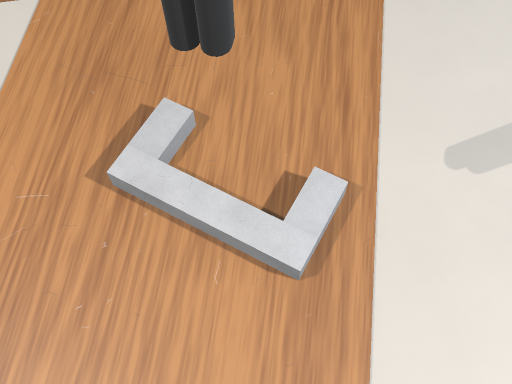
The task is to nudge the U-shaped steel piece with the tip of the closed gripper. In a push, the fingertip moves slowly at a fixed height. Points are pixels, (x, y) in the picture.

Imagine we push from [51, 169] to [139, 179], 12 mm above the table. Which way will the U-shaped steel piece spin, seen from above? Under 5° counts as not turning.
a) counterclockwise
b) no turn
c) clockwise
b
